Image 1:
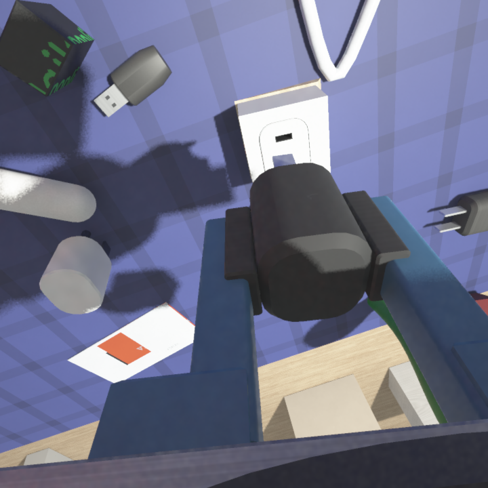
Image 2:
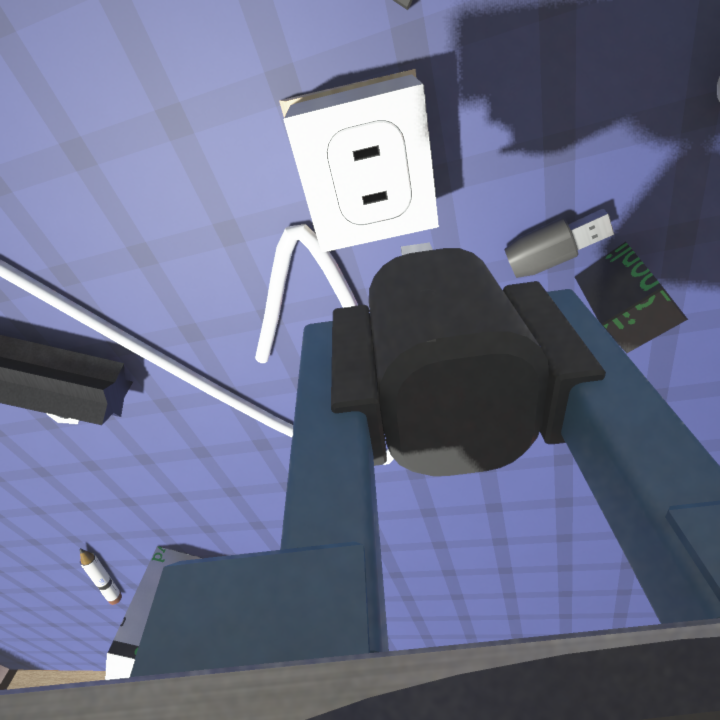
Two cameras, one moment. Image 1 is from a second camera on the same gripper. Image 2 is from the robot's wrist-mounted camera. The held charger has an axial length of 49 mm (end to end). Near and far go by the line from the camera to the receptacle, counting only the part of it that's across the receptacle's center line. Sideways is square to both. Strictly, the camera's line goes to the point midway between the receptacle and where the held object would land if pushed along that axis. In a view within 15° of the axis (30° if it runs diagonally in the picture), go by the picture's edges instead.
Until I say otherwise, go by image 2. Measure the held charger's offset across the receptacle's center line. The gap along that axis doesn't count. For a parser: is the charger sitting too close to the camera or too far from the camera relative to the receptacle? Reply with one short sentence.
It is too far from the camera.
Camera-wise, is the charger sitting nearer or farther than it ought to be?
farther
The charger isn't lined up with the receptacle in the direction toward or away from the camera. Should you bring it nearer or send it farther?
Nearer
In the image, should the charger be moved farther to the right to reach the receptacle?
No
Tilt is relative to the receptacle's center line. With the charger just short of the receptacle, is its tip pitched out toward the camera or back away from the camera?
Back away from the camera
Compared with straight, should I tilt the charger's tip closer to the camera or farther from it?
Closer to the camera.
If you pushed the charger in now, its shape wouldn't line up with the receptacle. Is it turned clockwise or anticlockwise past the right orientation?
It's turned clockwise past it.
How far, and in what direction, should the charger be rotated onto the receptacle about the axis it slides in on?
4 degrees counterclockwise
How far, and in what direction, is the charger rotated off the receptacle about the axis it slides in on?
4 degrees clockwise
